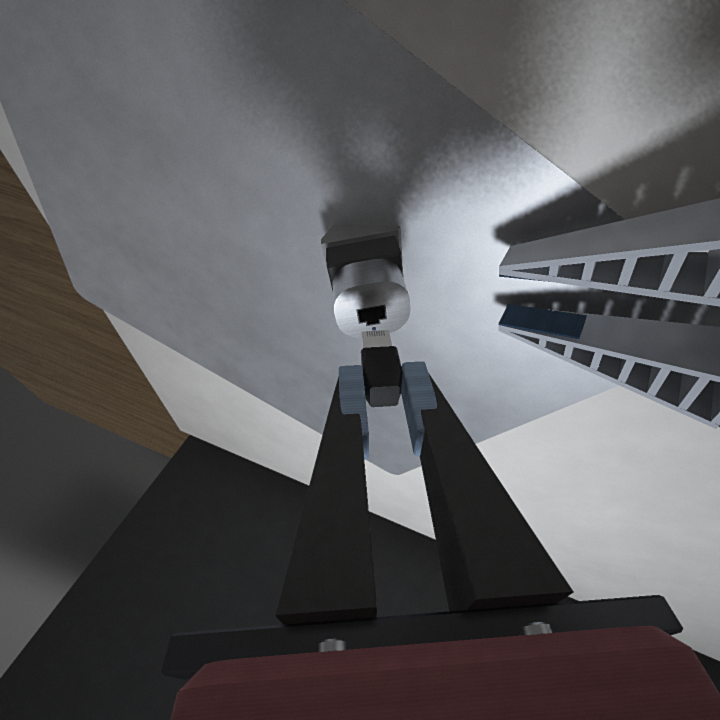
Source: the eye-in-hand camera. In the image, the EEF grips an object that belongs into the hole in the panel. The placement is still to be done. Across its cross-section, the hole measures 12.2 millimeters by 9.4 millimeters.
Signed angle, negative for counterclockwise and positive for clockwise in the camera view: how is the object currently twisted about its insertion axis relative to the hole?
7.2°
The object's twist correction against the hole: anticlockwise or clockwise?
The twist correction is anticlockwise.
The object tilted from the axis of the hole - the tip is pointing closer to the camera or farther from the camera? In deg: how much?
farther, 3.0°
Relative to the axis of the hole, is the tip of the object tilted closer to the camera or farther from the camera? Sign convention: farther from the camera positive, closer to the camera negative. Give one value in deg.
+3.0
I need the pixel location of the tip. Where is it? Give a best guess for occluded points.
(375, 336)
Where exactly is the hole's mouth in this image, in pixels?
(371, 314)
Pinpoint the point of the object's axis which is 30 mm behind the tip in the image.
(383, 387)
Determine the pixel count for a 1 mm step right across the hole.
2.2
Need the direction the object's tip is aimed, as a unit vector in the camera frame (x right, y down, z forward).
[-0.06, -0.67, 0.74]
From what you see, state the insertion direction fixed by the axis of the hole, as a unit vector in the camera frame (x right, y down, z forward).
[-0.09, -0.70, 0.70]
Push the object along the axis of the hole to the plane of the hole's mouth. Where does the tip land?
(371, 315)
